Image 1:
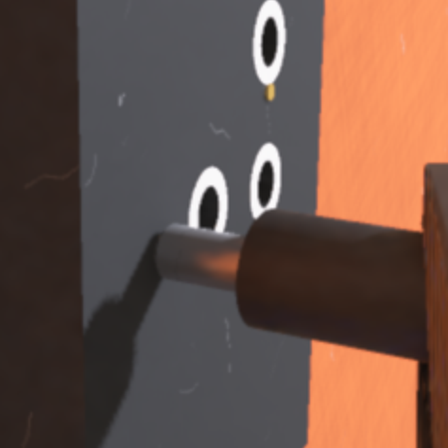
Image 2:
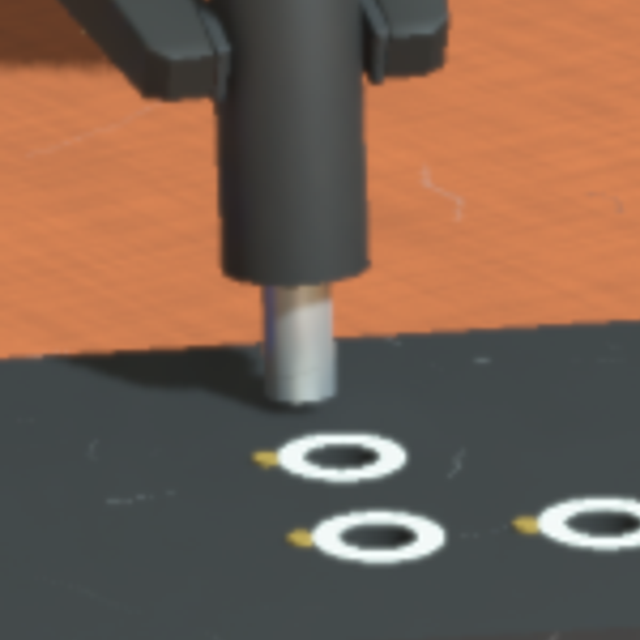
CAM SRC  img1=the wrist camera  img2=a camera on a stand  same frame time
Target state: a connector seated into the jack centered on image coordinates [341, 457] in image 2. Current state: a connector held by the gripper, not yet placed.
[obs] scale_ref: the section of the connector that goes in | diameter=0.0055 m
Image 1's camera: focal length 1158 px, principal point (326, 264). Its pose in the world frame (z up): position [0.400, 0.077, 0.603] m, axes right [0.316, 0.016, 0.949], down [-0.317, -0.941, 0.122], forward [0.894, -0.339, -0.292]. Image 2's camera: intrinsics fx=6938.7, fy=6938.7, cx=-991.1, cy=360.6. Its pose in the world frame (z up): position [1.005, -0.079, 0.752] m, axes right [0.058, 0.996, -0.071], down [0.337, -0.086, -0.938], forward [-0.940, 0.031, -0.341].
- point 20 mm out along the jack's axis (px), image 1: (388, 234)
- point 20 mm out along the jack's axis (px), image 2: (340, 213)
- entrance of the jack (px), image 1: (208, 212)
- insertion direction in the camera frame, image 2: [0.07, 0.94, 0.34]
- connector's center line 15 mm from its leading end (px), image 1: (302, 275)
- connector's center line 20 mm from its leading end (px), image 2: (291, 156)
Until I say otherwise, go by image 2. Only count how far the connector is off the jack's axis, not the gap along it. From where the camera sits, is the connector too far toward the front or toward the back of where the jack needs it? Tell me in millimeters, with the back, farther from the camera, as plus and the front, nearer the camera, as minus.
+11.1 mm
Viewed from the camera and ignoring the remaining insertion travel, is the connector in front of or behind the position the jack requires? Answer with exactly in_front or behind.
behind
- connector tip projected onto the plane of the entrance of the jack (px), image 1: (160, 249)
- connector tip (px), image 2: (300, 402)
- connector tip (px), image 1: (163, 250)
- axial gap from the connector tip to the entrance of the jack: 0.3 mm
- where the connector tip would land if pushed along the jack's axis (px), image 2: (300, 406)
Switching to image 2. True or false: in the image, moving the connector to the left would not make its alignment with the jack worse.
False
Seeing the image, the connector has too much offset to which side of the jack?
The left
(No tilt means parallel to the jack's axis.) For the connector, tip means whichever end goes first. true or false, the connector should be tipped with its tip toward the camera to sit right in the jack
false
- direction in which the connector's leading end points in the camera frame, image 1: [-0.92, -0.16, 0.37]
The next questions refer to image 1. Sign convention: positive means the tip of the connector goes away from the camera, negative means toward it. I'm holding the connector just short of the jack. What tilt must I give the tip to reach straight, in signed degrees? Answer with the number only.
-5
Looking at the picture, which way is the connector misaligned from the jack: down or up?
Down
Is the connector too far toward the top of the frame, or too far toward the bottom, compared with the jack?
Too far toward the bottom
